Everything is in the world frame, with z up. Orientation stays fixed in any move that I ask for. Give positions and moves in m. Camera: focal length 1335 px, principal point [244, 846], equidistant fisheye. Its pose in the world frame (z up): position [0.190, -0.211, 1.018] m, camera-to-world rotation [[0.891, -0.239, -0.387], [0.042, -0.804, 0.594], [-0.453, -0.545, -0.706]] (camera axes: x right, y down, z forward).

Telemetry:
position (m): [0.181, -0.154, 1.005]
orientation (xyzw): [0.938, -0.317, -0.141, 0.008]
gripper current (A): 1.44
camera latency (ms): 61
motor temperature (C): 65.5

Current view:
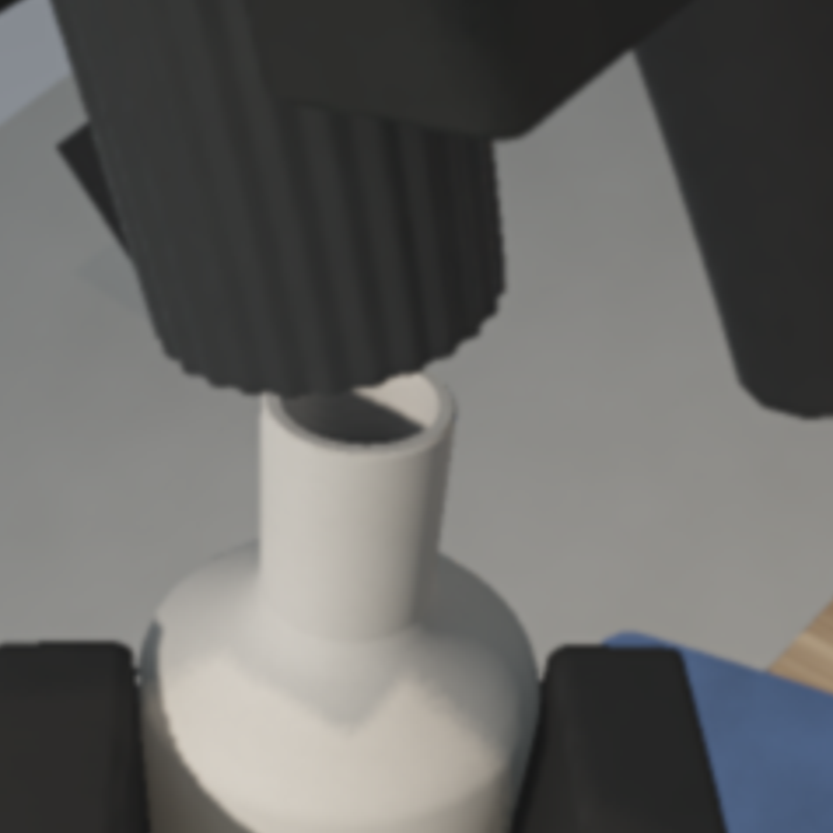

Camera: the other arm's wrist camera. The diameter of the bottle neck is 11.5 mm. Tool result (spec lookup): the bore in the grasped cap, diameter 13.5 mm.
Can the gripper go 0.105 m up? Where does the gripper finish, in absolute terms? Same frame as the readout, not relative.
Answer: [0.181, -0.154, 1.110]

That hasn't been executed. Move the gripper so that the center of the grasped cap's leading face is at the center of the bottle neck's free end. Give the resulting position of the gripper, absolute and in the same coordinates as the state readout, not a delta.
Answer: [0.178, -0.146, 0.993]
